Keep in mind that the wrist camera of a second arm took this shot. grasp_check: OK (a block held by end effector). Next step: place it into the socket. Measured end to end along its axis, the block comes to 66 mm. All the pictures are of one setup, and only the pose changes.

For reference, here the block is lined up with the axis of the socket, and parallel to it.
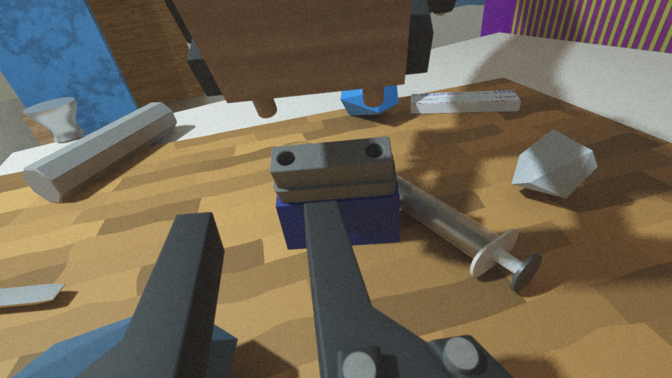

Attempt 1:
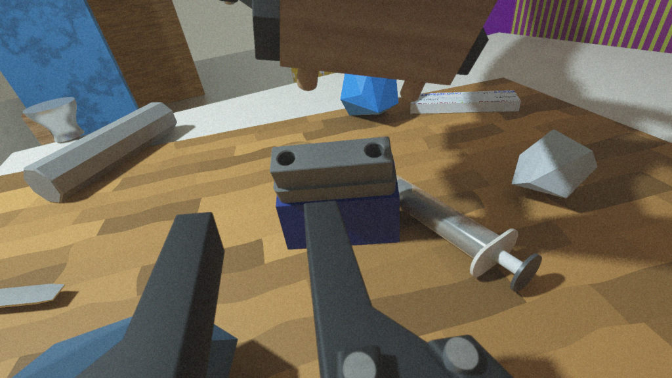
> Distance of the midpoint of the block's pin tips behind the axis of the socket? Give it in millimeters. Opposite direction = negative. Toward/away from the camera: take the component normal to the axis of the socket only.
6
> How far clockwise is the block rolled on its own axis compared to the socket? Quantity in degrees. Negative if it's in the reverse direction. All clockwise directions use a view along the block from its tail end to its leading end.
0
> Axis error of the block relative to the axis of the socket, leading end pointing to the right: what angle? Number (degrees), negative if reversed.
-15
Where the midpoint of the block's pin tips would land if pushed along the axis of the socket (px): [362, 138]

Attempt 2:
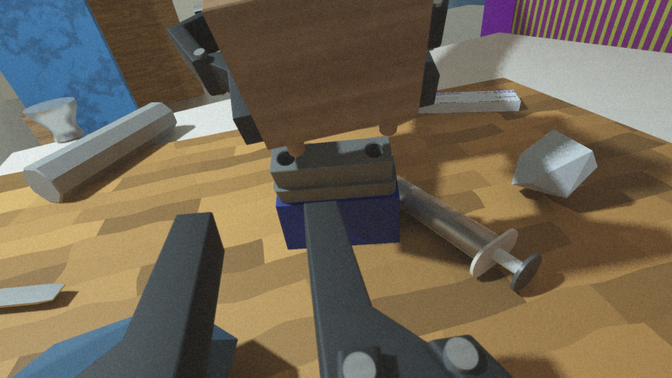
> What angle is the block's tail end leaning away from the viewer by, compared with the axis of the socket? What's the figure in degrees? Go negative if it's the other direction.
0
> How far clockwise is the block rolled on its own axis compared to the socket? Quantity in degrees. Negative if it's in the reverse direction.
-9
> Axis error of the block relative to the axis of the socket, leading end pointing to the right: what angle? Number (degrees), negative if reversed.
1
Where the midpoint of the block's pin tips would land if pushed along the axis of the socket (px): [344, 151]

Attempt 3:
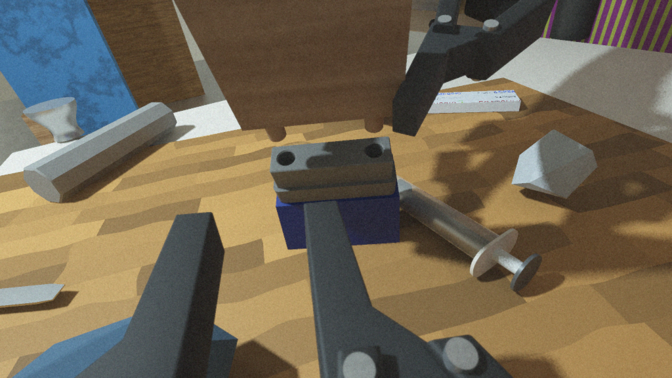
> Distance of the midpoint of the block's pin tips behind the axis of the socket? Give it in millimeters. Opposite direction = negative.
0
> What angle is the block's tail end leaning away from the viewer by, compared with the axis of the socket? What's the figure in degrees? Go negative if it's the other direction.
0
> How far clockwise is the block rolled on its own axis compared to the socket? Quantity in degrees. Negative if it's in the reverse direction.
0
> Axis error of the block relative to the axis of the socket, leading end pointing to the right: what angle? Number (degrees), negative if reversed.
0
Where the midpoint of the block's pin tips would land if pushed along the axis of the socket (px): [329, 153]

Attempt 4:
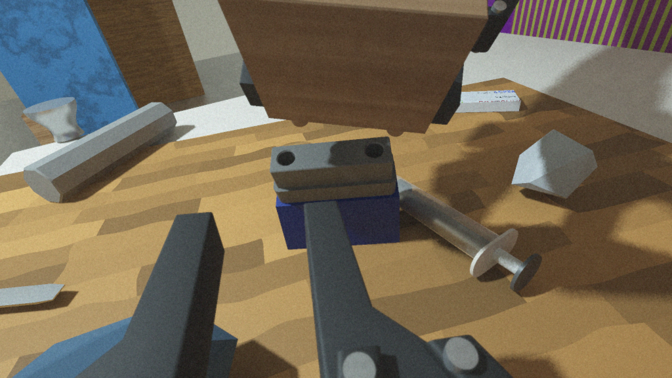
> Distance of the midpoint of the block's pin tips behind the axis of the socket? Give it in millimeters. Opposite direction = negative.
3
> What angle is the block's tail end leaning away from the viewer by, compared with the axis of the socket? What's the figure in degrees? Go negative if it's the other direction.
-16
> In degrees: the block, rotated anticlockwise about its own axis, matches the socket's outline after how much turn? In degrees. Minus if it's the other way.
9
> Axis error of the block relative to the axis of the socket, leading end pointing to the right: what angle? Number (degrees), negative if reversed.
-4
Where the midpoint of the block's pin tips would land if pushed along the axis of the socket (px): [349, 144]

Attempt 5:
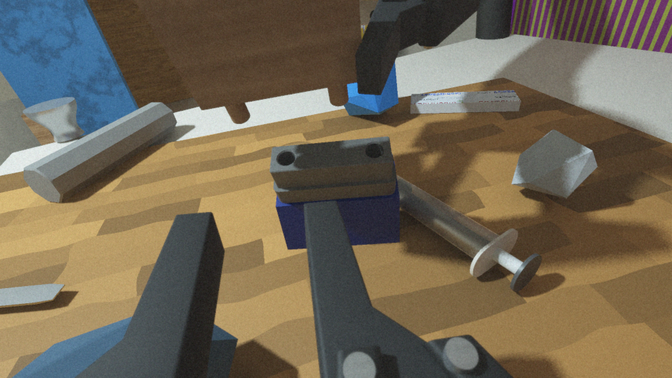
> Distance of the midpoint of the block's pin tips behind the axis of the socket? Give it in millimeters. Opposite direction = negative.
8
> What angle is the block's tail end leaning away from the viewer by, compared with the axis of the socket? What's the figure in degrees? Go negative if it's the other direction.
3
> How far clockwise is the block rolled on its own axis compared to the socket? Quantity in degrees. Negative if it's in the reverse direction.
-6
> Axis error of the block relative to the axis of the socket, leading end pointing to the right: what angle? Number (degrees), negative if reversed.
0
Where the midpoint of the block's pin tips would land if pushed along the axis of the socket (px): [302, 146]

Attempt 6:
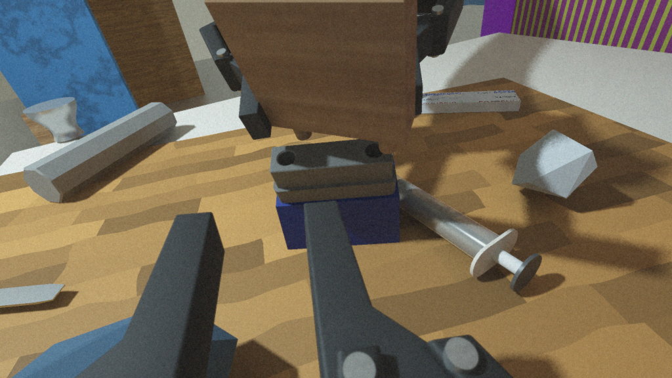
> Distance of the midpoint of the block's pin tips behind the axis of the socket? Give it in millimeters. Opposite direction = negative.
3
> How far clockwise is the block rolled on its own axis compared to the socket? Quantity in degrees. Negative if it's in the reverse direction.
21
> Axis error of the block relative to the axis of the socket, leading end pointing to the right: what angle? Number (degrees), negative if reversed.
4
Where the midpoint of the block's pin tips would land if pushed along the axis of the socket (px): [344, 145]

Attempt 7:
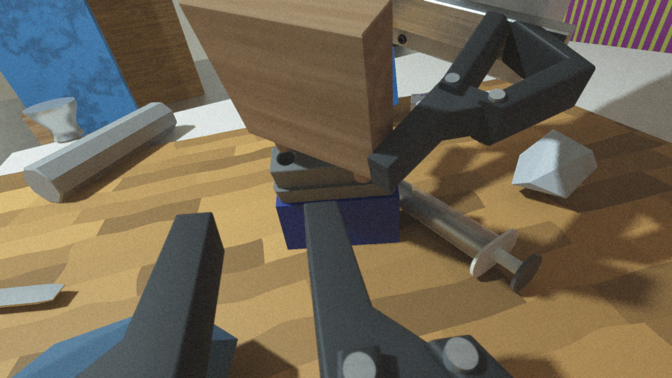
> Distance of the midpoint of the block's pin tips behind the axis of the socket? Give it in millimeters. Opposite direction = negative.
-6
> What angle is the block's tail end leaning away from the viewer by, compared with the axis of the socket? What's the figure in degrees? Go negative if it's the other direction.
2
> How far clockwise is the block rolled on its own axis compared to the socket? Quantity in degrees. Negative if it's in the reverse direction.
31
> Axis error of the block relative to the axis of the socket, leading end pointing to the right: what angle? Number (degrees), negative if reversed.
2
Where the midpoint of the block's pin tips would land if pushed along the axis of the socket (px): [323, 166]
